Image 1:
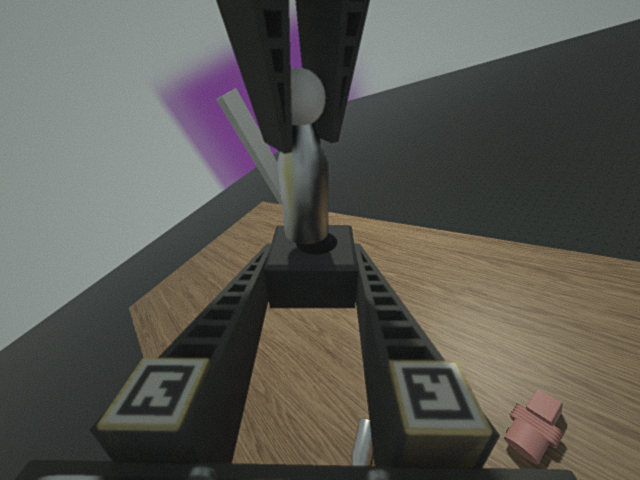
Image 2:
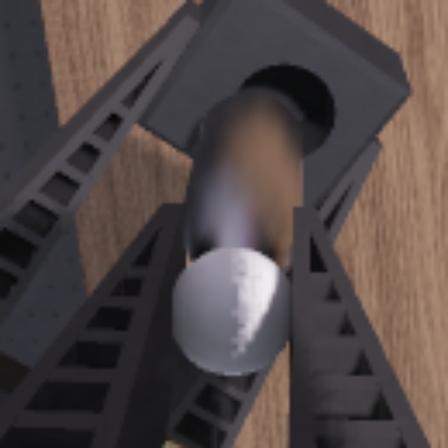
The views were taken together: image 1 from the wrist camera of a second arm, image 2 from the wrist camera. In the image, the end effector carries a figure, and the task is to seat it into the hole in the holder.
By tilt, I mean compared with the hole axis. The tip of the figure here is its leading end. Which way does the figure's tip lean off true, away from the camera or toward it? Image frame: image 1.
Away

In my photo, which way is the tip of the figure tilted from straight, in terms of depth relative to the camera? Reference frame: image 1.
Away from the camera
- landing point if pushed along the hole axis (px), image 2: [251, 122]

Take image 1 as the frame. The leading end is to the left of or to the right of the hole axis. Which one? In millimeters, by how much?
left, 5 mm

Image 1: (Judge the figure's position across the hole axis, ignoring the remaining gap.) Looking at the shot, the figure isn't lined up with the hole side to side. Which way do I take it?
Right
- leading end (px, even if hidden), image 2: [250, 140]

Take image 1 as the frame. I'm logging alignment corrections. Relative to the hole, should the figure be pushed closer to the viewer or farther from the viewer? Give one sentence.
It should be pushed farther from the viewer.
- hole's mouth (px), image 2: [283, 113]
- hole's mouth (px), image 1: [316, 241]
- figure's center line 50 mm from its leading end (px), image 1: [300, 117]
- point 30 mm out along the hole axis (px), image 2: [285, 179]
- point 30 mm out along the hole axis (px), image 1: [315, 185]
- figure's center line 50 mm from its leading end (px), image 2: [235, 285]
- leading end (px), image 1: [306, 232]
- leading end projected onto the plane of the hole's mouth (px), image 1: [307, 248]
